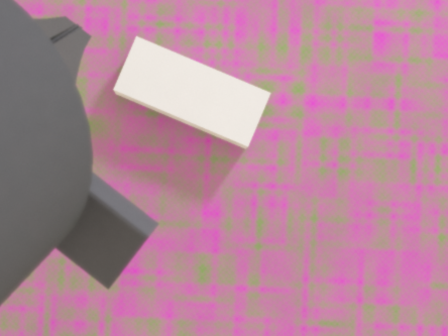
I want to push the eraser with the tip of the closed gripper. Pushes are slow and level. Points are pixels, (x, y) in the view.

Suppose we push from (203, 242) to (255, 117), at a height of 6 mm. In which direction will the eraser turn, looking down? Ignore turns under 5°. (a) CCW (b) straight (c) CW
a
